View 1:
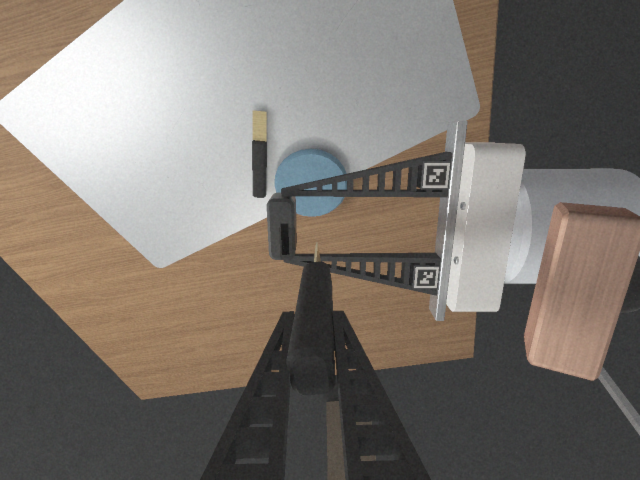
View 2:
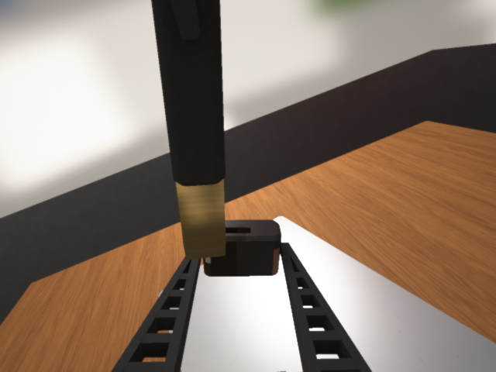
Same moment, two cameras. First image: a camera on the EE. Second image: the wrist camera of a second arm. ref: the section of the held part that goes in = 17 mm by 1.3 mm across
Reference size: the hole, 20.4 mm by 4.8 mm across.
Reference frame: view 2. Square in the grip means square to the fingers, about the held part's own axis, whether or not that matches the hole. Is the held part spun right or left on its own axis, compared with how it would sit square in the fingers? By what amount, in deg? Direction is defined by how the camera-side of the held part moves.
Right, 8.5°

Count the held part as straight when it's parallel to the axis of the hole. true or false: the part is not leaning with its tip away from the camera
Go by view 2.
true

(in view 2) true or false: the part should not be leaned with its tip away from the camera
false

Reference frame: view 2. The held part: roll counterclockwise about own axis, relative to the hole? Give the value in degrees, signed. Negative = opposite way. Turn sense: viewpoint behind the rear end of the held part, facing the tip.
8.5

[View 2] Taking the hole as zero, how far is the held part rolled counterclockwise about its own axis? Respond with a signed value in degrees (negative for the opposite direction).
8.5

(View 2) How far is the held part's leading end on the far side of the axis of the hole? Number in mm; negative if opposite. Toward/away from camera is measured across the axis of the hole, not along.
-20.2

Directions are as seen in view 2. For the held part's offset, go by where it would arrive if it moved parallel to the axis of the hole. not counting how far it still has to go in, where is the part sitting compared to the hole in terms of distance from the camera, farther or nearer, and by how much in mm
nearer, 20.2 mm

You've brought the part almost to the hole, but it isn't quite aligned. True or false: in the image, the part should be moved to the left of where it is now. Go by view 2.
False

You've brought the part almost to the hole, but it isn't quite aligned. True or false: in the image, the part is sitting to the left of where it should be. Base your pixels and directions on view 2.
True
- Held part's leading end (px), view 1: (319, 254)
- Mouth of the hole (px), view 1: (285, 239)
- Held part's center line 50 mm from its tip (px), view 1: (316, 288)
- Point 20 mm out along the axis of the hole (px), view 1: (282, 249)
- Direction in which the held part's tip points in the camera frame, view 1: [0.02, -0.30, 0.95]
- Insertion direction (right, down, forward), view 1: [-0.02, -0.29, 0.96]
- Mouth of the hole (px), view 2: (230, 230)
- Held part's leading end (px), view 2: (206, 257)
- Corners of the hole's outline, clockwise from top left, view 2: (209, 227), (250, 227), (250, 233), (208, 233)
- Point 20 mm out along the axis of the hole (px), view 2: (229, 195)
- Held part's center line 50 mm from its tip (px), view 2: (197, 140)
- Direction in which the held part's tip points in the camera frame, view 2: [-0.01, 0.91, 0.42]
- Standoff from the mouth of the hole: 2.2 mm
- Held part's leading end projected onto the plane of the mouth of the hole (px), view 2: (206, 261)
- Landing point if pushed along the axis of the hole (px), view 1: (319, 252)

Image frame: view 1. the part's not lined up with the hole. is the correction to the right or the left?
to the left

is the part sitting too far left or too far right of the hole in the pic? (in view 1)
too far right
